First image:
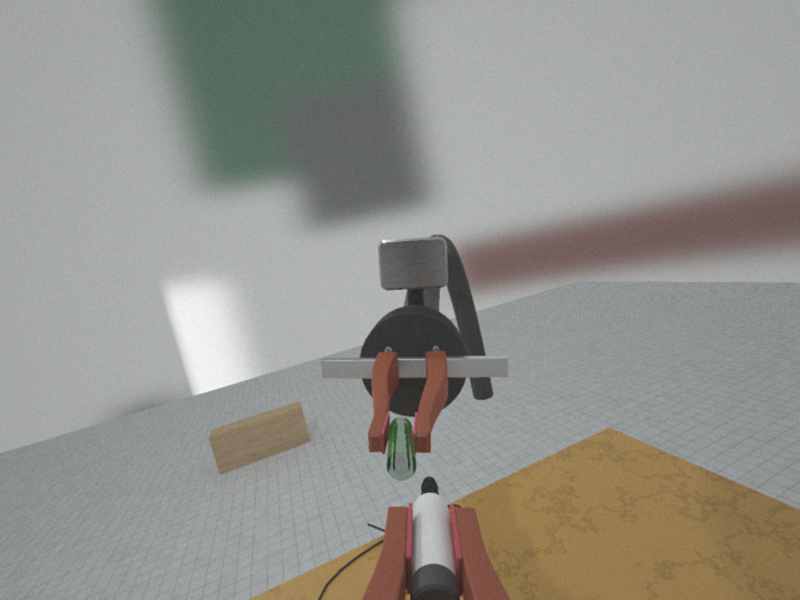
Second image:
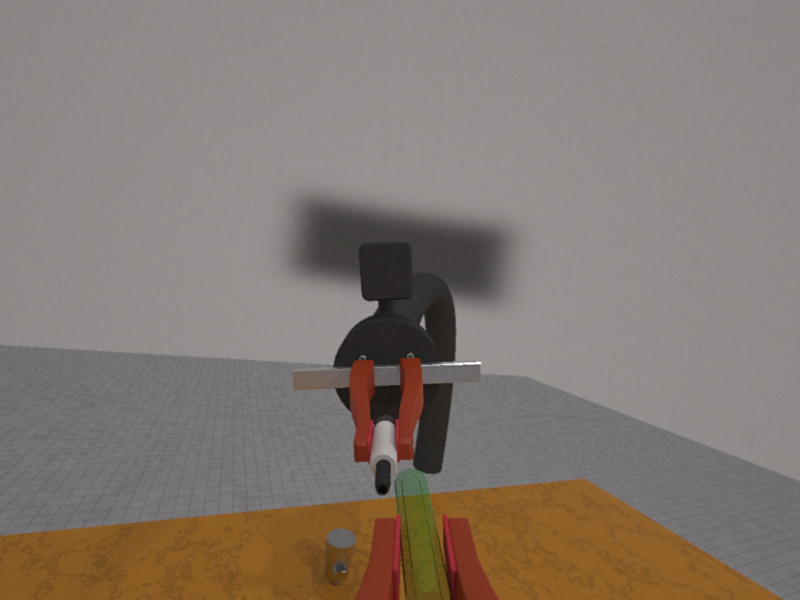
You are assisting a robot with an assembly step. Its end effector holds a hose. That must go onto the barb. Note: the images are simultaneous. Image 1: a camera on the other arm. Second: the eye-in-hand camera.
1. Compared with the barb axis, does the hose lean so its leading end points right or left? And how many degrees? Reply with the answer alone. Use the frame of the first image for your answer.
right, 3°
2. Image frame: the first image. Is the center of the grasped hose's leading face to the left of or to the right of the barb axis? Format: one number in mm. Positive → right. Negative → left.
-10
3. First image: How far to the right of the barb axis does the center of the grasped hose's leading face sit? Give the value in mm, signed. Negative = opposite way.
-10
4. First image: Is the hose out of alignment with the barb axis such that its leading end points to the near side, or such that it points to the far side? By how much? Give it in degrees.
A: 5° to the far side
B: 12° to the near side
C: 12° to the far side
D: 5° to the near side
D
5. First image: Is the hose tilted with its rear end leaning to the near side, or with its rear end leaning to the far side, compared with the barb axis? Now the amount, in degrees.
far side, 5°
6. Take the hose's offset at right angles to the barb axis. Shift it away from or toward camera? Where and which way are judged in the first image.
Away
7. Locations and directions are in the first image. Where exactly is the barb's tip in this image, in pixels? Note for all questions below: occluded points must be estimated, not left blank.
[429, 482]
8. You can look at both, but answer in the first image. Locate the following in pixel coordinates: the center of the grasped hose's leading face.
[401, 465]
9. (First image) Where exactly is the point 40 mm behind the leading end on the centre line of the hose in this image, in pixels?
[401, 431]
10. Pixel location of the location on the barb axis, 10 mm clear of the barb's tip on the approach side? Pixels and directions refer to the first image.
[428, 468]
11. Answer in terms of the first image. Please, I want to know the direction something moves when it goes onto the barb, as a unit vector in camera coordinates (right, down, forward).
[-0.05, 0.06, -1.00]
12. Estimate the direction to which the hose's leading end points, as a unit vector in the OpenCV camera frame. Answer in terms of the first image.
[0.00, -0.03, -1.00]
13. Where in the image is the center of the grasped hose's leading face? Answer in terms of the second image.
[410, 482]
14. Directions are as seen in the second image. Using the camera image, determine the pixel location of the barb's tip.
[382, 489]
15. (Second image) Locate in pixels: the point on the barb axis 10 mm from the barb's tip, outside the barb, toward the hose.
[381, 507]
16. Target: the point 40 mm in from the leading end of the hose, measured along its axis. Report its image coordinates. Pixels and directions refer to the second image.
[427, 591]
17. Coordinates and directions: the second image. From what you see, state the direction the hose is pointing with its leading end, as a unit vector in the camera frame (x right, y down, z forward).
[-0.08, -0.20, 0.98]
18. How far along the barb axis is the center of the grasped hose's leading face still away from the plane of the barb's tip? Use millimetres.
4 mm
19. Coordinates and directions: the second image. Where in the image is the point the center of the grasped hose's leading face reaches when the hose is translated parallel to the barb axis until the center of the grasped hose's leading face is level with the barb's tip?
[410, 476]
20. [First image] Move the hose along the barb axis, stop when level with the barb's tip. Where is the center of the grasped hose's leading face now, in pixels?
[401, 470]
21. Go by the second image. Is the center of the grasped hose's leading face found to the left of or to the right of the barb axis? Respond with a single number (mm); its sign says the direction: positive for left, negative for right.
-10
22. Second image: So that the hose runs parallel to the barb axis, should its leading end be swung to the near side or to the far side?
far side
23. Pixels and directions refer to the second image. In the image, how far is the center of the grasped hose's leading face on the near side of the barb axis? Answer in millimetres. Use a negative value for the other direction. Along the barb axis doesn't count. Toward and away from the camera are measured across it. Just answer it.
+5
